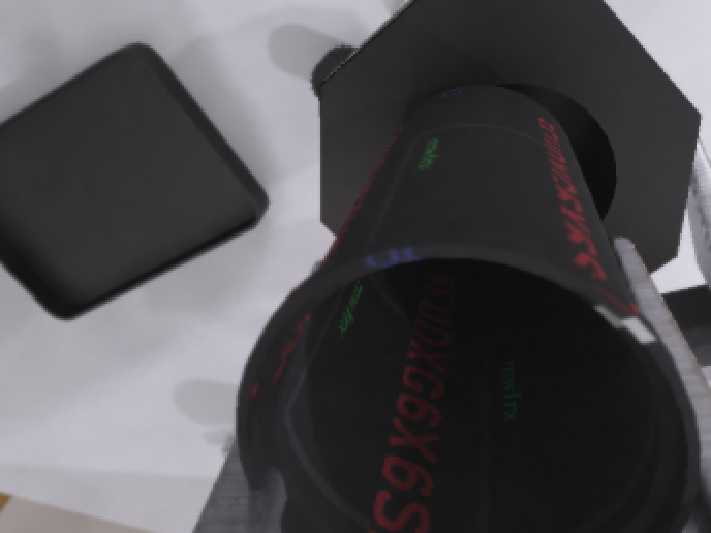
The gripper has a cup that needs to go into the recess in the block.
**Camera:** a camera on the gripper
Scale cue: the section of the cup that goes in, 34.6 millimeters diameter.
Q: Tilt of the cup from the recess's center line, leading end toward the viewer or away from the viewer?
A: away

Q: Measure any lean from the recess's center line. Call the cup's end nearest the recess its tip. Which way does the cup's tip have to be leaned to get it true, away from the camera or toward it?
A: Toward

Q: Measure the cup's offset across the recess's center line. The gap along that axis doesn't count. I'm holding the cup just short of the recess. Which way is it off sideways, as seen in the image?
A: Left.

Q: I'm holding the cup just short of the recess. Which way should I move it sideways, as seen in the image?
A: Right.

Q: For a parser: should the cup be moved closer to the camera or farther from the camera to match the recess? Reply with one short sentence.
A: It should be moved farther from the camera.

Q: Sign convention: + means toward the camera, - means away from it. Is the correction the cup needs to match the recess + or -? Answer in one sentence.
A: The correction is -.

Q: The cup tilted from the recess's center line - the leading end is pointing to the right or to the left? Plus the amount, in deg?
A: 0°

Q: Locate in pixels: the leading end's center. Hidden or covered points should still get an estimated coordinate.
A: [480, 175]

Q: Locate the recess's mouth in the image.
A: [515, 177]

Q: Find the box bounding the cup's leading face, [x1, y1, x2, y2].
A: [387, 85, 576, 260]

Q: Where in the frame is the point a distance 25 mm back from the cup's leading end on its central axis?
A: [474, 261]

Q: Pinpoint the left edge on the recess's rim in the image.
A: [418, 174]

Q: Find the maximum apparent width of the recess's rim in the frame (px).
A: 198

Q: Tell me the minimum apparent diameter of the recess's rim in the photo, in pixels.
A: 179

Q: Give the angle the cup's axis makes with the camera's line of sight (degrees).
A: 27

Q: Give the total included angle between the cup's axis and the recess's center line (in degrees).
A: 2
